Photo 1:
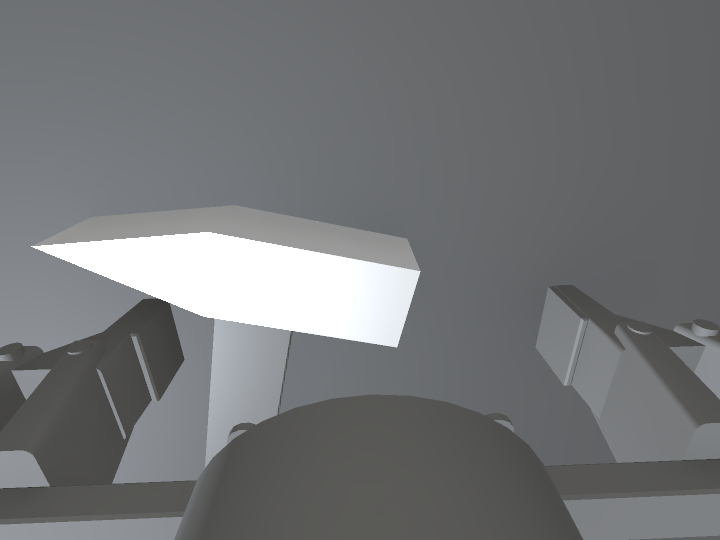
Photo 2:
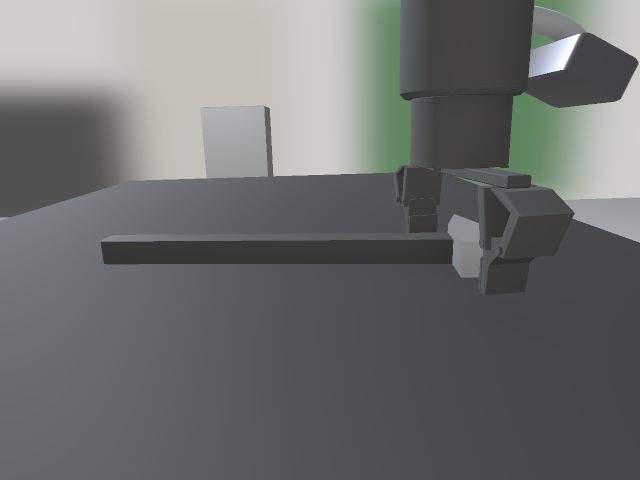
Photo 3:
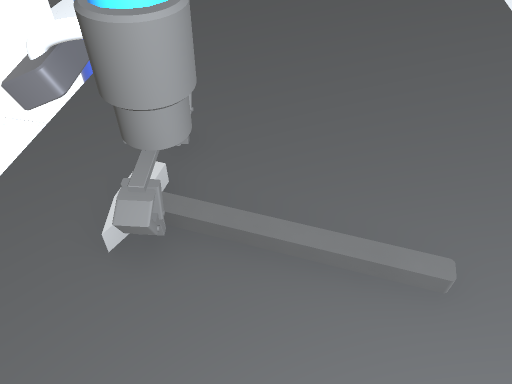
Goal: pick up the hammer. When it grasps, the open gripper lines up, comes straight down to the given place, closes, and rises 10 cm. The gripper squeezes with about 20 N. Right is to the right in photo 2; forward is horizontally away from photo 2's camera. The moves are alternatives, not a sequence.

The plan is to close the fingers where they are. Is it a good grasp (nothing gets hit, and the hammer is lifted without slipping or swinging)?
Yes.

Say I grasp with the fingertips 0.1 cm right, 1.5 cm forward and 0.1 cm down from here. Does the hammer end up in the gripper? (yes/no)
yes

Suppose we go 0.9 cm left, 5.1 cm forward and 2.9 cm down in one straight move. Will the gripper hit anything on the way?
Yes.

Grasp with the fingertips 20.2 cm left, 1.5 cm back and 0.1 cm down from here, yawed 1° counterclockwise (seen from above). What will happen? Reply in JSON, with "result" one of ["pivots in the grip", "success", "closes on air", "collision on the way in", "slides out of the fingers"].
{"result": "collision on the way in"}

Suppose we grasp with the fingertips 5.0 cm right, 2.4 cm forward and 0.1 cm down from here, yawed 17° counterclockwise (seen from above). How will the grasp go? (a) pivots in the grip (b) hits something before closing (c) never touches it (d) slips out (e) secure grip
b

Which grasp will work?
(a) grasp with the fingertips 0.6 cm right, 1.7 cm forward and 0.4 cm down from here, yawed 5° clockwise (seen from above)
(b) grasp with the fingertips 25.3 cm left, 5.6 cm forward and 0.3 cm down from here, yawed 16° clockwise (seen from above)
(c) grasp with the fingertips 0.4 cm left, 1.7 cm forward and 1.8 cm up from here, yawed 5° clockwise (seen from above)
(a)
